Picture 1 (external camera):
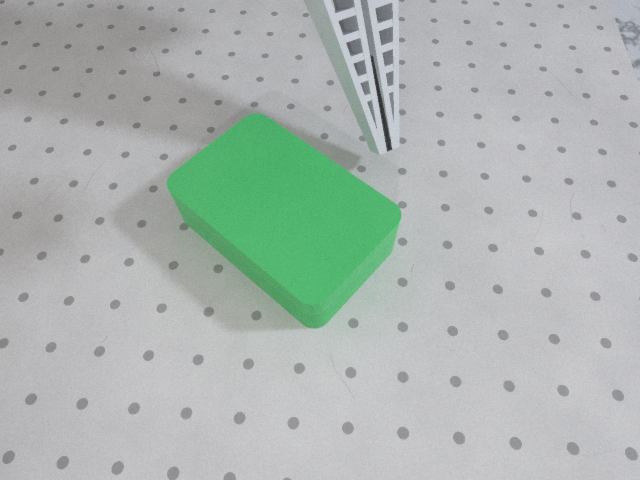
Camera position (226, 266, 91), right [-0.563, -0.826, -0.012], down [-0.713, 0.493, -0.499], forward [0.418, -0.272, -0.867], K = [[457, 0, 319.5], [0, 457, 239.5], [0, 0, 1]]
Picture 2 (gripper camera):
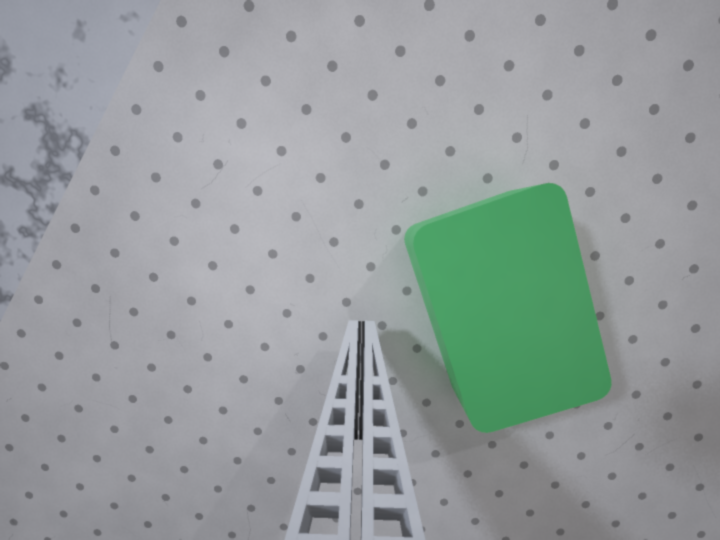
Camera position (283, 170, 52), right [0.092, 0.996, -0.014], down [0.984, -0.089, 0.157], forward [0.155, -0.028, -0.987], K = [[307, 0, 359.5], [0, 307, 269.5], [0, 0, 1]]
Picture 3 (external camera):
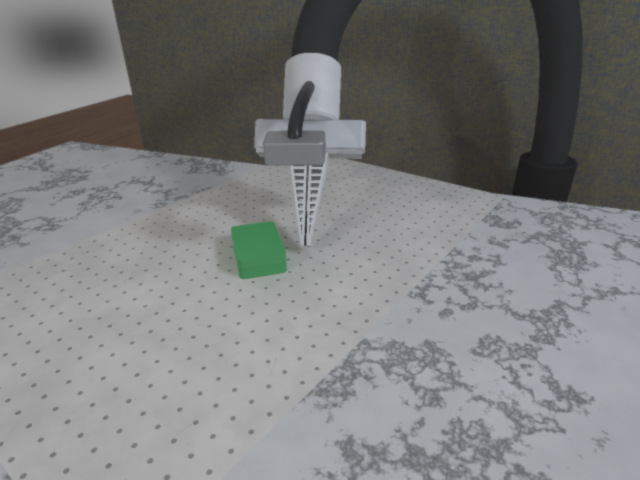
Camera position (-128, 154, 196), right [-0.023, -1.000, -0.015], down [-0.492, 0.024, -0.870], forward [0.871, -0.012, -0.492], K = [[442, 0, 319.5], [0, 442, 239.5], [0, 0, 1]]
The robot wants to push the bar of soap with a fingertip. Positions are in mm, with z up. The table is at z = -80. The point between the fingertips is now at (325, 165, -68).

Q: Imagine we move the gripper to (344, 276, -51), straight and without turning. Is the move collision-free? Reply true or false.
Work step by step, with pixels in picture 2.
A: Path of the gripper's tip: (361, 327) to (680, 370)
Height above the table: 12 mm to 29 mm
After 25 mm, a finger hits the bar of soap at (439, 329).
Answer: false

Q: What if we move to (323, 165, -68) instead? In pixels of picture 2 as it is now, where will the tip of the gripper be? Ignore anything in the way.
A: (361, 323)

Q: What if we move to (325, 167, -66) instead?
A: (364, 328)

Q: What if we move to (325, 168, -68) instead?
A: (369, 326)

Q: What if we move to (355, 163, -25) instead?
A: (362, 481)
